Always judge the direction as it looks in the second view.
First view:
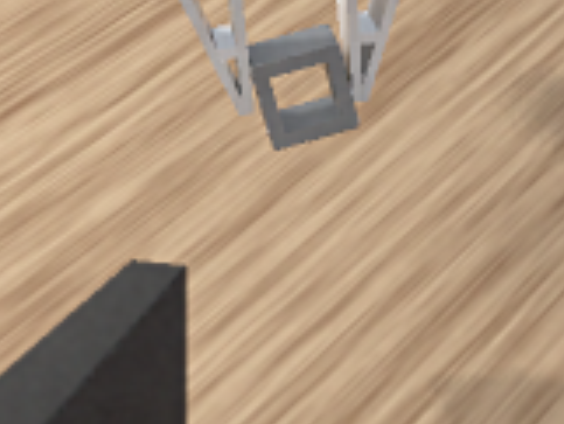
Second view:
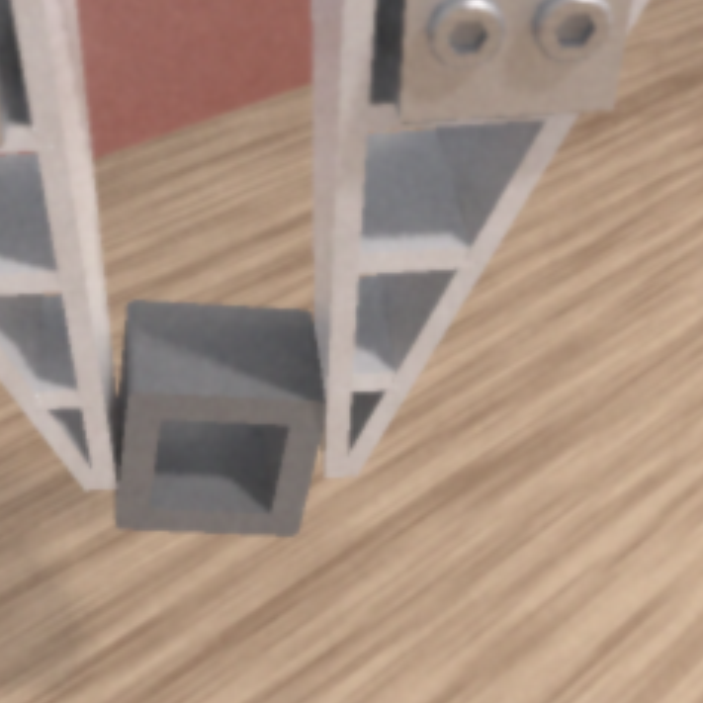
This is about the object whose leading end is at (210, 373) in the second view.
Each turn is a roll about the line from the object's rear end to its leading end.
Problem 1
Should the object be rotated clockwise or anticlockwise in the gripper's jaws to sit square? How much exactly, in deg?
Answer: 9° anticlockwise
